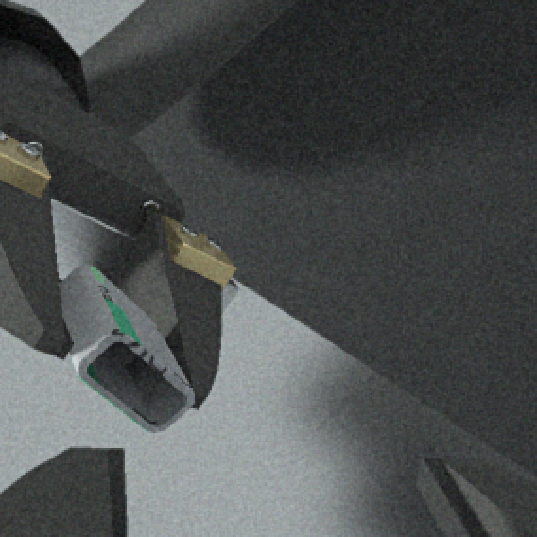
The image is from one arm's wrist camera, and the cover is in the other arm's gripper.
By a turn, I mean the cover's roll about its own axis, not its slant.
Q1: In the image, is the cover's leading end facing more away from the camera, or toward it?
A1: toward
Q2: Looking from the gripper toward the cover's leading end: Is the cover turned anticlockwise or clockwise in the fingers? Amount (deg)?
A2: anticlockwise, 17°
